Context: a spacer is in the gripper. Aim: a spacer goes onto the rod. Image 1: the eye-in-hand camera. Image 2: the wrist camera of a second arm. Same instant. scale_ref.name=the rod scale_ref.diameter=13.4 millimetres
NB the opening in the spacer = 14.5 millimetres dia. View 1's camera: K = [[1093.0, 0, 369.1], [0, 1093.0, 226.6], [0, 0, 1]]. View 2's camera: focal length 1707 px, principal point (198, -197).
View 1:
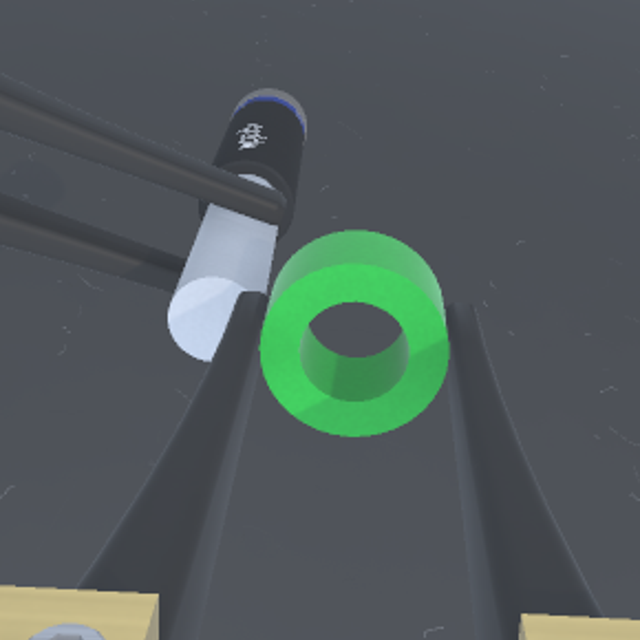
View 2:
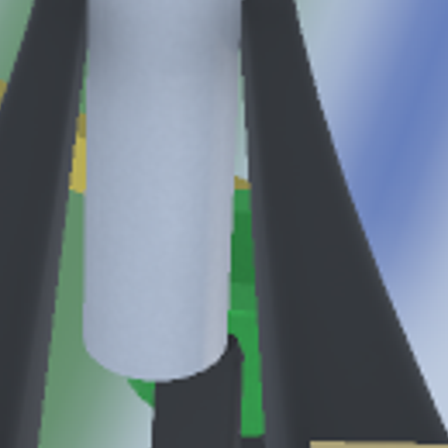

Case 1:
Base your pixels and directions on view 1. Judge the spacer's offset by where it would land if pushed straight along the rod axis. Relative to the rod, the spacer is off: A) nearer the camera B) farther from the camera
A
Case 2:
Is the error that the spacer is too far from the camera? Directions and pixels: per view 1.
No
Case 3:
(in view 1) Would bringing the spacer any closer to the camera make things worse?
Yes
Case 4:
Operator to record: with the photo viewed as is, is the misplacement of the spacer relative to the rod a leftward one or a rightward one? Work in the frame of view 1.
Rightward
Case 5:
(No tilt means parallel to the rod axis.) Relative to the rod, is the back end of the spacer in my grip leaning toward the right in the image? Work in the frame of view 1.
No
